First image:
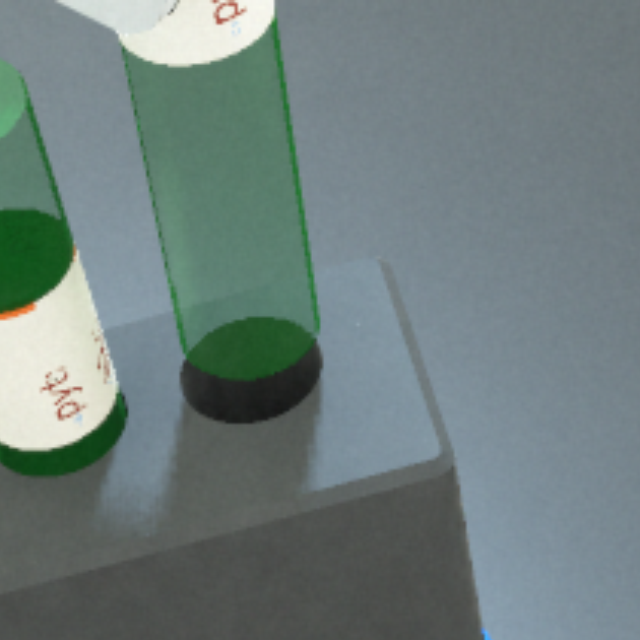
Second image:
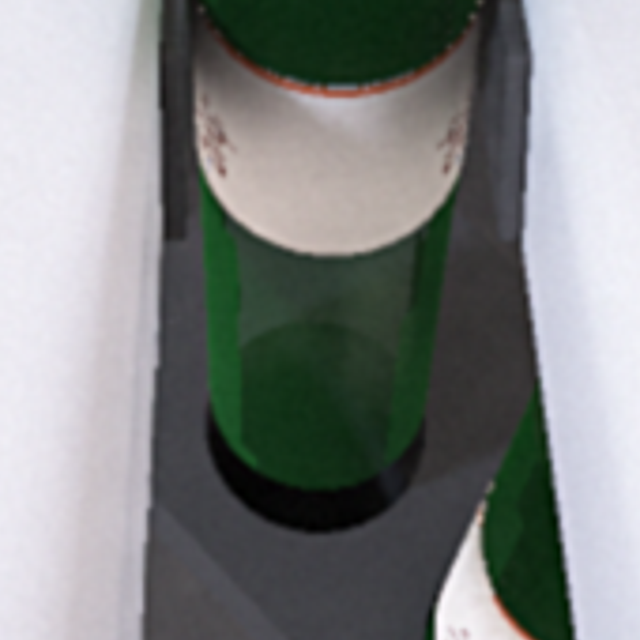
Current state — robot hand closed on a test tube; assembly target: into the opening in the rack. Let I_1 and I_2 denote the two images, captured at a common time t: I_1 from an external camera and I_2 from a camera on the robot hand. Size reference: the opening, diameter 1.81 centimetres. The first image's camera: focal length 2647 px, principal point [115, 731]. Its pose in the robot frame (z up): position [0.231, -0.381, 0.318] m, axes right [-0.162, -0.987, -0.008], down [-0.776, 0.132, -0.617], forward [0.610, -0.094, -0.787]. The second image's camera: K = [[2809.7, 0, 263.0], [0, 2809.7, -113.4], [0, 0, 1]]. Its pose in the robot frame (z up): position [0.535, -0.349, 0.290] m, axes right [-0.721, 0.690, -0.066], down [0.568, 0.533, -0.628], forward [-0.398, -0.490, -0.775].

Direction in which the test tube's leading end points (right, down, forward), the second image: [0.00, 0.51, 0.86]
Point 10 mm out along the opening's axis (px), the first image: [237, 313]
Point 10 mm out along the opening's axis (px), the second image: [327, 382]
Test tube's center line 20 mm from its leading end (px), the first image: [228, 209]
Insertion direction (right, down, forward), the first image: [0.21, 0.58, 0.79]
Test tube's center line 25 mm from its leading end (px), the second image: [324, 264]
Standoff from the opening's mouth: 6.1 mm
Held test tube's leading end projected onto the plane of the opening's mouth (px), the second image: [311, 413]

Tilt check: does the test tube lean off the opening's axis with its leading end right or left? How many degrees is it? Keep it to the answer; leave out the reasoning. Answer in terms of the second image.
4° right

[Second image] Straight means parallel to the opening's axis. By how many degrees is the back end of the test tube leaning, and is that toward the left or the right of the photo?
4°, toward the left.
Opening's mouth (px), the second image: [315, 425]
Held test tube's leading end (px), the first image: [250, 335]
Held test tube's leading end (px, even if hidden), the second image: [318, 387]
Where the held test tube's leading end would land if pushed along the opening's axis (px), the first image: [259, 370]

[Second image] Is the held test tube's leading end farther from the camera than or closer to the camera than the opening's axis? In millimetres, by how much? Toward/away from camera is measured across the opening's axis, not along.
0.9 mm farther

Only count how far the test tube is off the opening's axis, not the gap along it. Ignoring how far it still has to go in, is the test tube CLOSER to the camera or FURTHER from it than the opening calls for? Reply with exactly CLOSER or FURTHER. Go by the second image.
FURTHER
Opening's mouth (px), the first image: [250, 369]
